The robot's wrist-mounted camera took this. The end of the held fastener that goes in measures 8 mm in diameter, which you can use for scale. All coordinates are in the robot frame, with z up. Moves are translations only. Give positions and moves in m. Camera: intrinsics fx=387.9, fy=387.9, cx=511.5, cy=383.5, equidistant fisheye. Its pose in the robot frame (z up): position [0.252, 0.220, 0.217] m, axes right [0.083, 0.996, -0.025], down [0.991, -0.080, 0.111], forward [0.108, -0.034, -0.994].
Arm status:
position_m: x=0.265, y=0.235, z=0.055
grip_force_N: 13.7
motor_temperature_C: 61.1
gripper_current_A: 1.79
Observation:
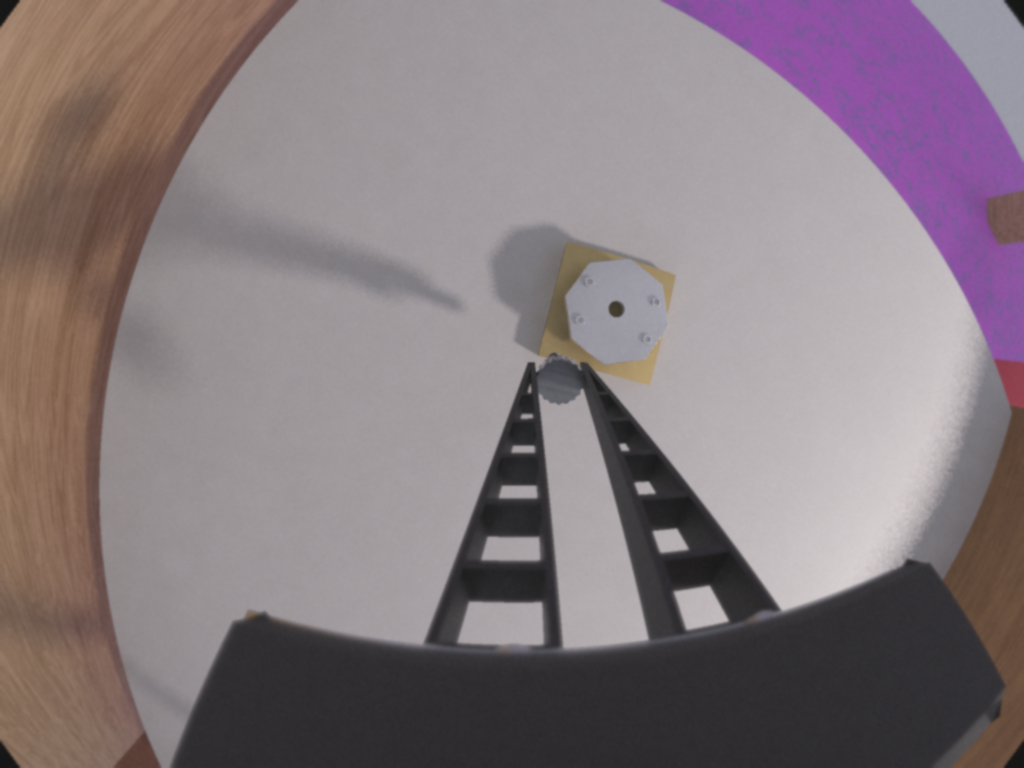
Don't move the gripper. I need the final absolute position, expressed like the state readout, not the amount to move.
x=0.265, y=0.235, z=0.055

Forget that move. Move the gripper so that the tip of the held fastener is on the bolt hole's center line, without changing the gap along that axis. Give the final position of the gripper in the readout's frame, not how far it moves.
x=0.242, y=0.269, z=0.055
